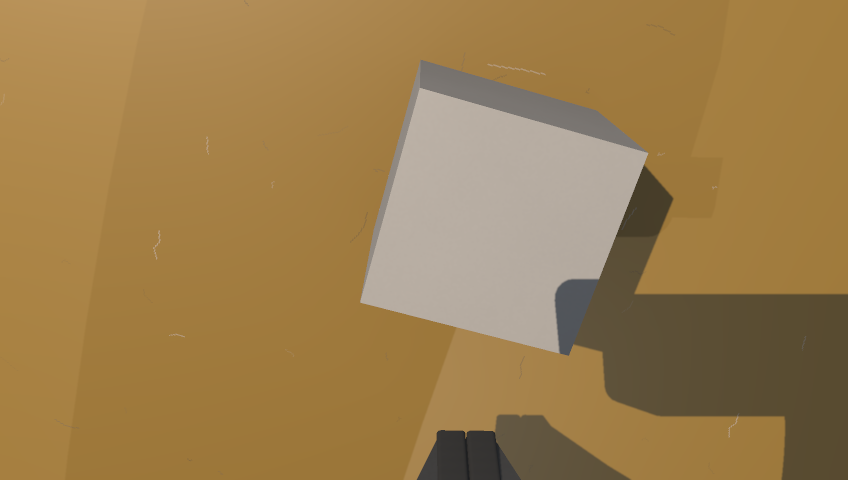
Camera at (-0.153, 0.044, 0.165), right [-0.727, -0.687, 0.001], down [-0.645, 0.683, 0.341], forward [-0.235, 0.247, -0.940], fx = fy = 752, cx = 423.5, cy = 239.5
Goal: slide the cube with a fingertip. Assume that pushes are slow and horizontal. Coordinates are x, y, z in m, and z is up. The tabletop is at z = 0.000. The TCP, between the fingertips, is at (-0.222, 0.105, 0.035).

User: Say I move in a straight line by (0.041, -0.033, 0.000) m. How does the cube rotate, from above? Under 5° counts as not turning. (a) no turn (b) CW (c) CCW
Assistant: b

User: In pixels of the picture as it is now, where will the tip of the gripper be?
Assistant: (431, 199)

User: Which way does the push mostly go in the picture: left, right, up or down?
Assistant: up

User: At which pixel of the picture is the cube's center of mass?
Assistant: (489, 197)

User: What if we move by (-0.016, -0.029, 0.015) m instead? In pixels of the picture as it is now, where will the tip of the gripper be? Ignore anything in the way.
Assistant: (644, 447)

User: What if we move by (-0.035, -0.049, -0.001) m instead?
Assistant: (763, 392)

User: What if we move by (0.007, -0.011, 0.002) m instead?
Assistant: (478, 396)

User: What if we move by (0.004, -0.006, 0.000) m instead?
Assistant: (470, 412)

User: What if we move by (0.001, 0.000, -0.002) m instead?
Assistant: (461, 436)

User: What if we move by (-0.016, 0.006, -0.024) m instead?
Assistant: (490, 438)
